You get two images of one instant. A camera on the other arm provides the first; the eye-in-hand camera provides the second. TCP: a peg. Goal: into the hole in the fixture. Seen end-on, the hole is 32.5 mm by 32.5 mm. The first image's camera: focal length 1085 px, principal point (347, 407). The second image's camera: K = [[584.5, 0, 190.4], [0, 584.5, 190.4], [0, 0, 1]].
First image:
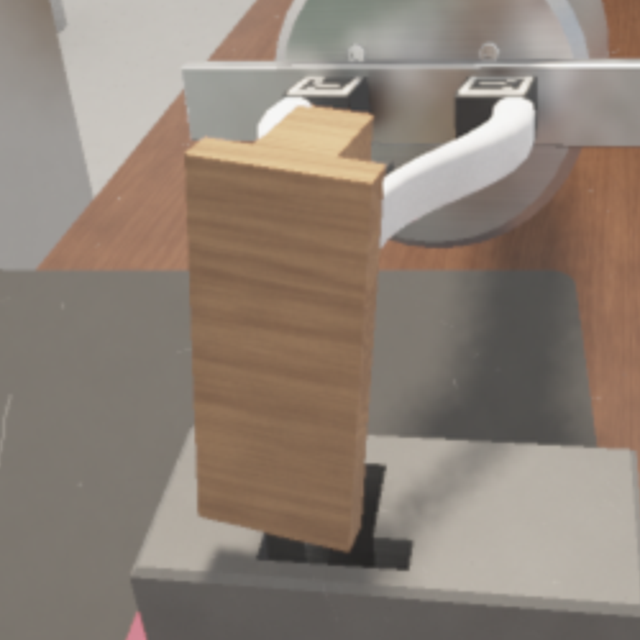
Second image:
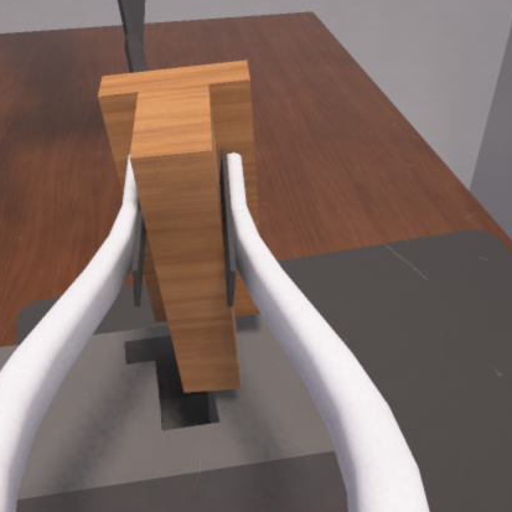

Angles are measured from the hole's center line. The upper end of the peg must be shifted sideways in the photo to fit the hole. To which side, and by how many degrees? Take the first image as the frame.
Left, 6°
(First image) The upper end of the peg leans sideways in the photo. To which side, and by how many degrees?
Right, 6°
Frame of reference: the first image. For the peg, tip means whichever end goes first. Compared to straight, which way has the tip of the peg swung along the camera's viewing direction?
Toward the camera
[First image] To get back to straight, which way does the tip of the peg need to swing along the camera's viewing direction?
Away from the camera
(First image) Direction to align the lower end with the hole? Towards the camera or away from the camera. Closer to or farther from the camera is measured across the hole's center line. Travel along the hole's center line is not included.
Away
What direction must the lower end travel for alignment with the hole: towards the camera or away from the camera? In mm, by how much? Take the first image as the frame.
Away, 2 mm
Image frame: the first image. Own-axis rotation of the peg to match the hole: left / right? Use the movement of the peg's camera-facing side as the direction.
Right
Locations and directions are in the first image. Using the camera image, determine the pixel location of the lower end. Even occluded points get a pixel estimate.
(297, 488)
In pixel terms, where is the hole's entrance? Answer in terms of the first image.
(343, 511)
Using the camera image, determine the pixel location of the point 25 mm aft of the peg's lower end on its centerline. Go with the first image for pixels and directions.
(300, 389)
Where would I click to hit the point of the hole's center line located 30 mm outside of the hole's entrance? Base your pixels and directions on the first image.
(335, 404)
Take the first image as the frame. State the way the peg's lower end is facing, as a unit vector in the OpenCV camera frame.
[-0.05, 0.83, 0.55]
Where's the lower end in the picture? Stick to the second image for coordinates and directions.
(210, 339)
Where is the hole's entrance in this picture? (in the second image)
(183, 376)
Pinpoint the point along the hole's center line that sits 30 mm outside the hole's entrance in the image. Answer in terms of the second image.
(177, 299)
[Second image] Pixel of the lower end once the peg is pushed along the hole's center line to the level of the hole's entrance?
(211, 362)
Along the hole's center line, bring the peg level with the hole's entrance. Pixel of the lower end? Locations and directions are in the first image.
(301, 520)
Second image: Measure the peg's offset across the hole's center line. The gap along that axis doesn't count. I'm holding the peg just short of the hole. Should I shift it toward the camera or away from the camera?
I should shift it toward the camera.
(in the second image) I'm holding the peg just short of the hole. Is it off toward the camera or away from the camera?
It's off away from the camera.
